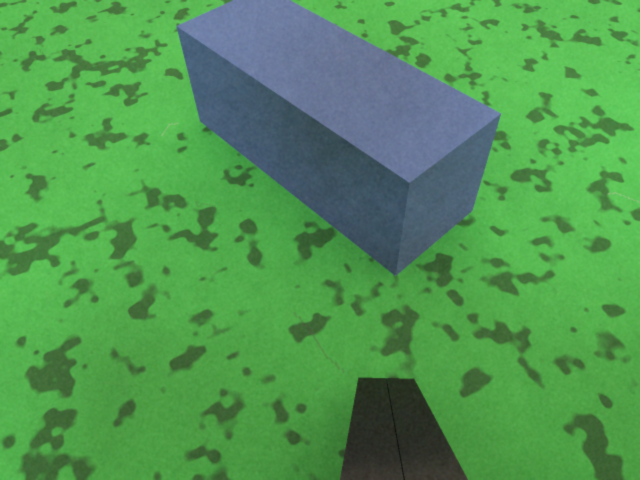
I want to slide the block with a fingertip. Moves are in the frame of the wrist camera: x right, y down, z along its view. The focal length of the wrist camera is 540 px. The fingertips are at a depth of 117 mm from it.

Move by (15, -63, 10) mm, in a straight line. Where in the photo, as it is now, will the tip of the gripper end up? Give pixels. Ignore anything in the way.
(443, 110)

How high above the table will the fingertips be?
35 mm

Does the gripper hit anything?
Yes
